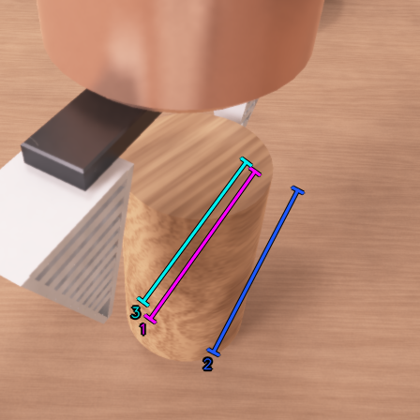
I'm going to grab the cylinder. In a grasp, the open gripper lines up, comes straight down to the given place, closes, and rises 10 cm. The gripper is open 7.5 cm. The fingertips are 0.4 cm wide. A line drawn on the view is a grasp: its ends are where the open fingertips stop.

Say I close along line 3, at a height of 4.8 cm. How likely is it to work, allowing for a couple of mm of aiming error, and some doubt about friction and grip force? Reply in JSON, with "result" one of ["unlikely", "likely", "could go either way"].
{"result": "likely"}
